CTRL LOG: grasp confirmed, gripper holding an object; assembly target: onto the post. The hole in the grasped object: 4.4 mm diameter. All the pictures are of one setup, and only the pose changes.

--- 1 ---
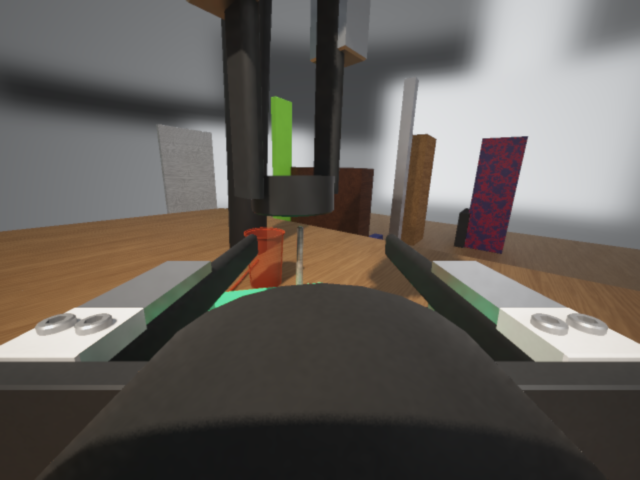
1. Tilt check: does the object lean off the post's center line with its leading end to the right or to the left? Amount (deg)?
1° right
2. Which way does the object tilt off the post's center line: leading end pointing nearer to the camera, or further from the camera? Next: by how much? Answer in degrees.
2° nearer
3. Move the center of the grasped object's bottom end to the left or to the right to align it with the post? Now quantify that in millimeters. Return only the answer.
3.2 mm right
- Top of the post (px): (300, 226)

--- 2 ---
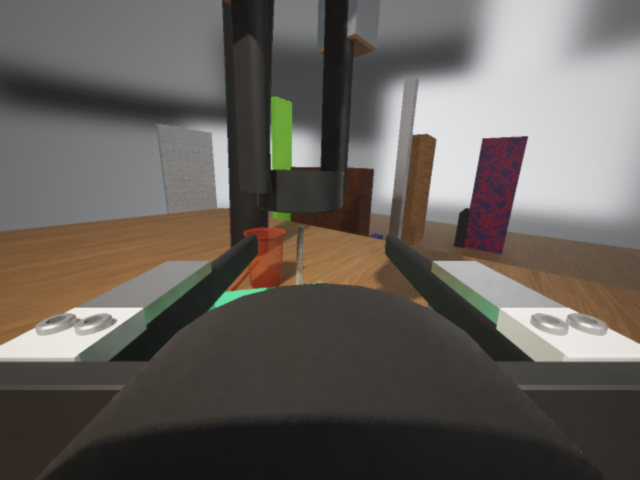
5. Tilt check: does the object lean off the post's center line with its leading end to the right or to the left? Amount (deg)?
0°
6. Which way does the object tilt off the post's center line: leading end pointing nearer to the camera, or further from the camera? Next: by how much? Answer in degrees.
0°
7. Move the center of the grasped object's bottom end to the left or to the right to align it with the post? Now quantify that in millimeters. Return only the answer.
0.0 mm
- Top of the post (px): (300, 226)

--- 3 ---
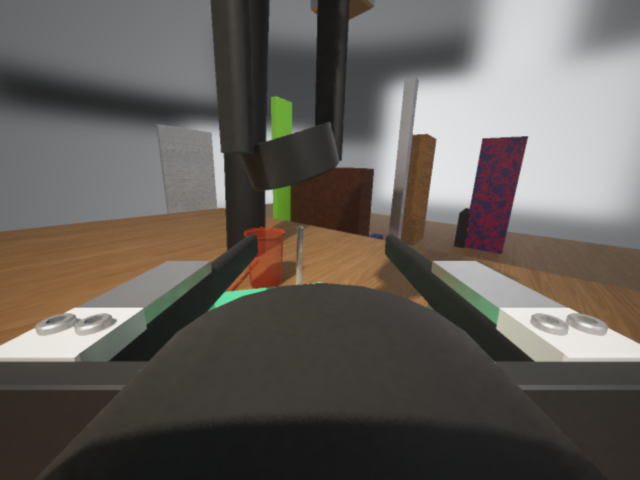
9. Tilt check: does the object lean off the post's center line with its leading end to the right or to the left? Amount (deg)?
18° right
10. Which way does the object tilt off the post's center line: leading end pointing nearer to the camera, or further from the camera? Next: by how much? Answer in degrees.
9° further
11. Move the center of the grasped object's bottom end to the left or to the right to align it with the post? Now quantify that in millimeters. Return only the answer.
1.8 mm right
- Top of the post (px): (300, 226)

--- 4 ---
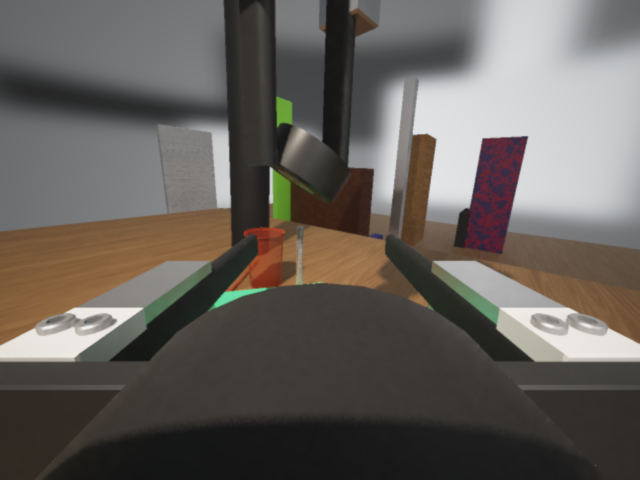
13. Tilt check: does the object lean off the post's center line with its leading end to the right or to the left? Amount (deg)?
32° left
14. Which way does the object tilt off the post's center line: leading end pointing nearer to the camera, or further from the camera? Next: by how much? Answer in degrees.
9° nearer
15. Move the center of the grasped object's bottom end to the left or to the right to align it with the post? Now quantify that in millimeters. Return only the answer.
2.1 mm right
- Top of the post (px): (300, 226)

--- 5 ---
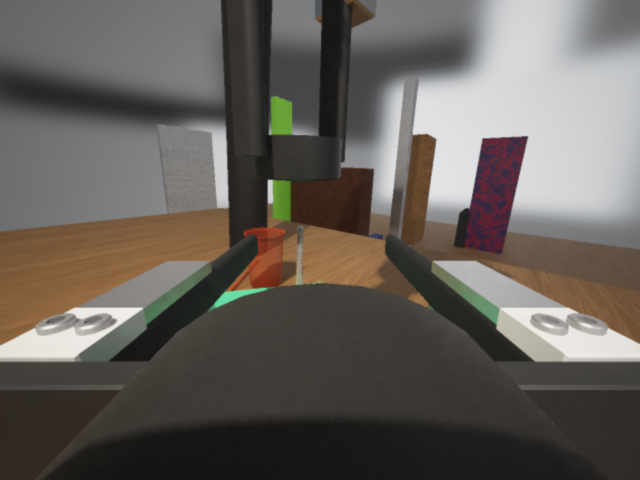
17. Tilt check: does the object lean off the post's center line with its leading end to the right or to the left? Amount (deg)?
1° right
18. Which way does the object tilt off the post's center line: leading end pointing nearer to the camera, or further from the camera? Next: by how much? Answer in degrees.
3° further
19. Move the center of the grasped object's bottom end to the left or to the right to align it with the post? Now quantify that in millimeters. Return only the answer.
1.2 mm right
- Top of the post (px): (300, 226)

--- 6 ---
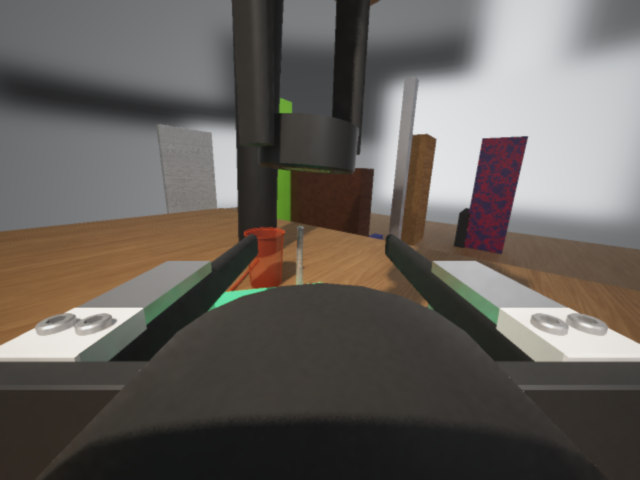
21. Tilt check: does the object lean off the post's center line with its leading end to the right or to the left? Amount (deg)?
3° left
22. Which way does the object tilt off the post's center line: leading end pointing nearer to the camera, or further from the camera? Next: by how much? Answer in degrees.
3° nearer
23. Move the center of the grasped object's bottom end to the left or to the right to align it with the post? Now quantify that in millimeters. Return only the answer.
2.8 mm left
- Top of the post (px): (300, 226)

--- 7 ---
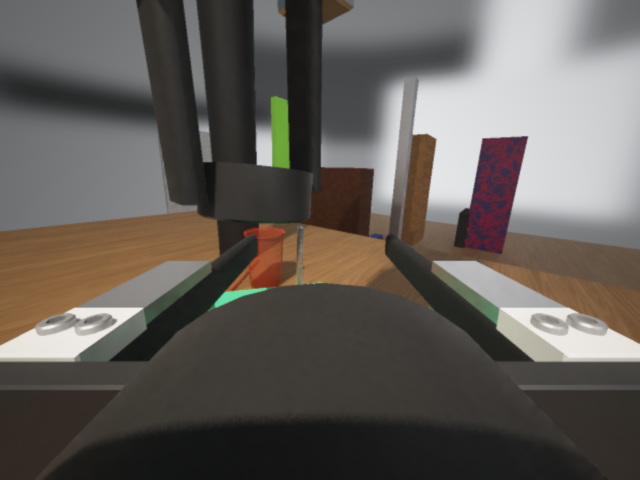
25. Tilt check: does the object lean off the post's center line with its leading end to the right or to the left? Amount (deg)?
3° left
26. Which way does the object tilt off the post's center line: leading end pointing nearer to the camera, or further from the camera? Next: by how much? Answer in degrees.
4° nearer
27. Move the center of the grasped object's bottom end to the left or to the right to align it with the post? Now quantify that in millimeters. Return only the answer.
17.9 mm right
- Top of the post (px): (300, 226)

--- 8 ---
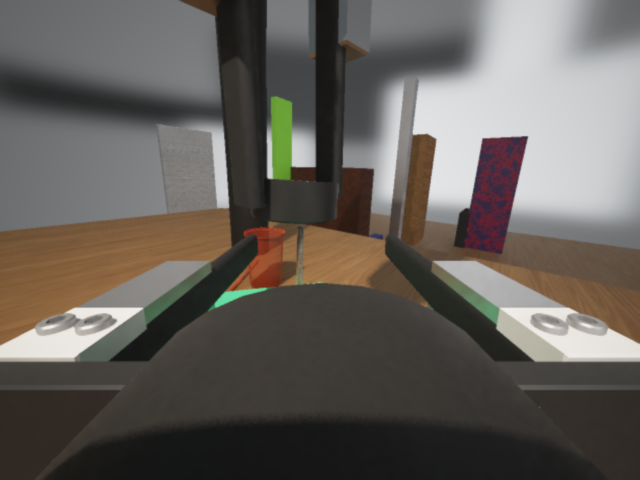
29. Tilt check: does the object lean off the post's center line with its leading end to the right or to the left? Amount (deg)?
2° left
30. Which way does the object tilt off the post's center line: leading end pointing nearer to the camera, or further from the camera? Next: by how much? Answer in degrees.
2° nearer
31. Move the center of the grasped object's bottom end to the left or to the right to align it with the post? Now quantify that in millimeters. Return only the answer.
2.8 mm right
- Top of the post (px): (300, 226)
